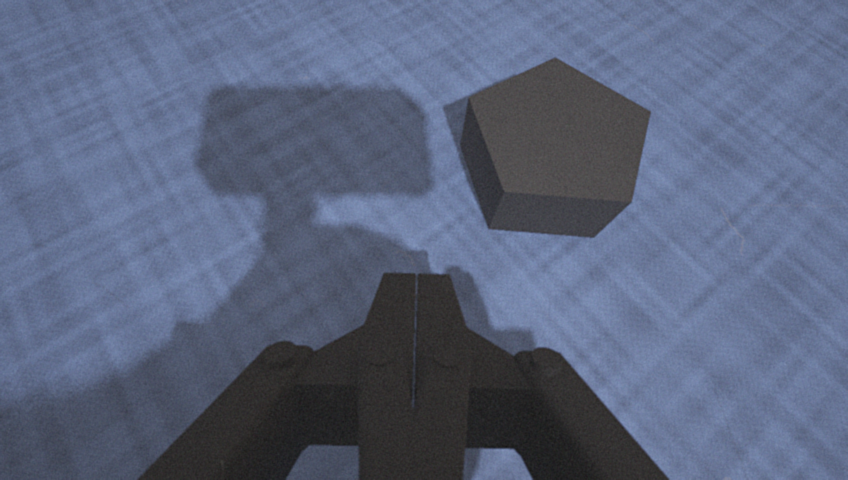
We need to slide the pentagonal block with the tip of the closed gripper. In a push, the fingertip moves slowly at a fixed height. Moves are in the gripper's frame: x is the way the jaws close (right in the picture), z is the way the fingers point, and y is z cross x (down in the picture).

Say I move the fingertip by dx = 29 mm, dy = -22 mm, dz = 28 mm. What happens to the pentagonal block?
It slides along with almost no turn.
